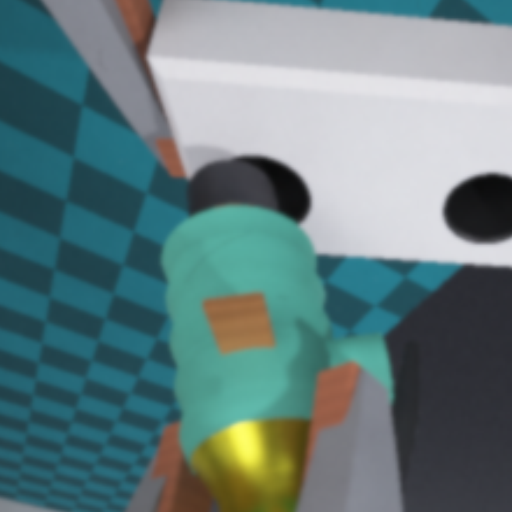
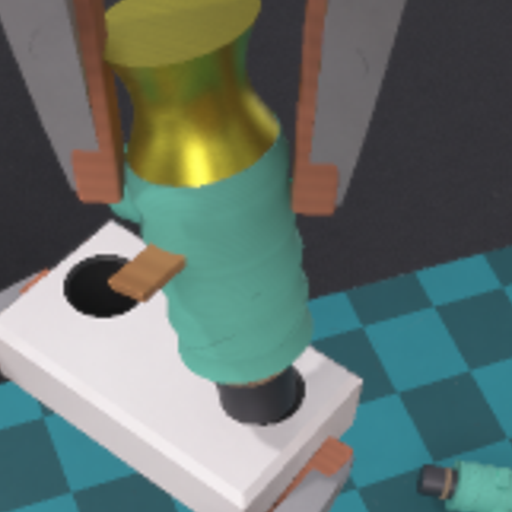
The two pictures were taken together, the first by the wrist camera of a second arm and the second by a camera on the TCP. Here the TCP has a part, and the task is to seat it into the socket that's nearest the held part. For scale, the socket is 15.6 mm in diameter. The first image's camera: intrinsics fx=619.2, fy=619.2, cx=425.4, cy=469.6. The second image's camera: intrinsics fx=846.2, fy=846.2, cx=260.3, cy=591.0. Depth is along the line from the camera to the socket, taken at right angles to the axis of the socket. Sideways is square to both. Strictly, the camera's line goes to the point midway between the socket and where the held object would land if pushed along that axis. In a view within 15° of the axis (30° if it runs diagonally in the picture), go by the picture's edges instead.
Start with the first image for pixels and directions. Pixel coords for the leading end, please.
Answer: (231, 194)

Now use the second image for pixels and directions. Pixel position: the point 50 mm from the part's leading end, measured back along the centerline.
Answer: (200, 136)

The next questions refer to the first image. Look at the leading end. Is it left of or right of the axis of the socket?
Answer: Left

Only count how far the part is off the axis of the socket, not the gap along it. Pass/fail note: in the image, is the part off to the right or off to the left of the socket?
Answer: Off to the left

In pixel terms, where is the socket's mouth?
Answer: (264, 195)

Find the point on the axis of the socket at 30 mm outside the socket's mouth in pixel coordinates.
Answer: (243, 332)

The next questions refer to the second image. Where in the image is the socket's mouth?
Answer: (261, 388)

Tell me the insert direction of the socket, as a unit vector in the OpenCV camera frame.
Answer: [-0.03, 0.40, 0.91]

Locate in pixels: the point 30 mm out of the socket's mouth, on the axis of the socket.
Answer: (268, 275)

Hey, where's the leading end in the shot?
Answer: (259, 397)

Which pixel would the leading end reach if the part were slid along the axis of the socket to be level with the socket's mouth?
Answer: (258, 418)

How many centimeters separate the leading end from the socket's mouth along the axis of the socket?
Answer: 0.65 cm

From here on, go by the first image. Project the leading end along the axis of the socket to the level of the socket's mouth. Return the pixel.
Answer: (236, 166)

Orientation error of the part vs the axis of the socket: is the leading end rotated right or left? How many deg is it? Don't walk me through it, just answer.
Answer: Left, 13.2°

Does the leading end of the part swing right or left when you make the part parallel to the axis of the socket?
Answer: Right

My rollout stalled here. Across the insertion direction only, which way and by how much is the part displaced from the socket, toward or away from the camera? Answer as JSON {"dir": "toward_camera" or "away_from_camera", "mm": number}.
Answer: {"dir": "toward_camera", "mm": 4.6}

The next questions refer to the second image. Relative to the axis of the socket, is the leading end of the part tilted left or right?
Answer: Right

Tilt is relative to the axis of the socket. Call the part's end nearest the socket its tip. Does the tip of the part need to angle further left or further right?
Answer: Further left
